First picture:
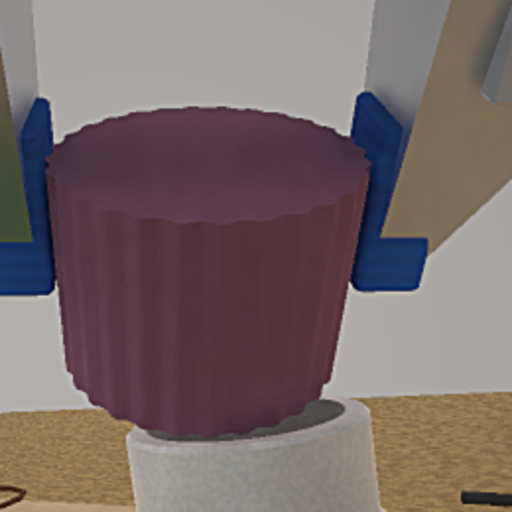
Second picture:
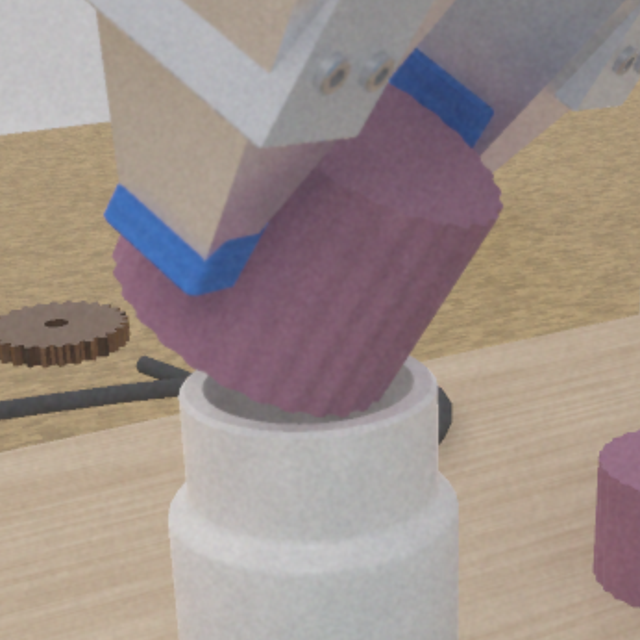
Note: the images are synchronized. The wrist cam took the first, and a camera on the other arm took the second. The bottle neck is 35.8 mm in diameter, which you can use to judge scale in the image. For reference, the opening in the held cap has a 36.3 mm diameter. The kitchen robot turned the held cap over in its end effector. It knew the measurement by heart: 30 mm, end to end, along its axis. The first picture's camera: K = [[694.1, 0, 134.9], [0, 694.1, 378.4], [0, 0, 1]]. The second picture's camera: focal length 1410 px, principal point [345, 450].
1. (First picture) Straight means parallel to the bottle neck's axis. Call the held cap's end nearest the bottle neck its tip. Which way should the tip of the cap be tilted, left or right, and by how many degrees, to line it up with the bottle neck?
Right, 9 degrees
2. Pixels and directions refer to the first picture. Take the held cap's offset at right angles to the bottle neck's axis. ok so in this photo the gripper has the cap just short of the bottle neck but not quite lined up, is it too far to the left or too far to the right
too far to the left
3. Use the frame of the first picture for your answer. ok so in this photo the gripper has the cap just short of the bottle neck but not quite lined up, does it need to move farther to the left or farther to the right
farther to the right
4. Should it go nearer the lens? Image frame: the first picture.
Yes
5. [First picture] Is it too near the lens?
No
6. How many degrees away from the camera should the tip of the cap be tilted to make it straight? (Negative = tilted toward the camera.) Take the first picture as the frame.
-30°
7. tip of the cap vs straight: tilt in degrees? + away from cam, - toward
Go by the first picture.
+30°
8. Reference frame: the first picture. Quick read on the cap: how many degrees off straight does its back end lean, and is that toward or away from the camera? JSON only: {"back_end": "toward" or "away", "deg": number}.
{"back_end": "toward", "deg": 30}
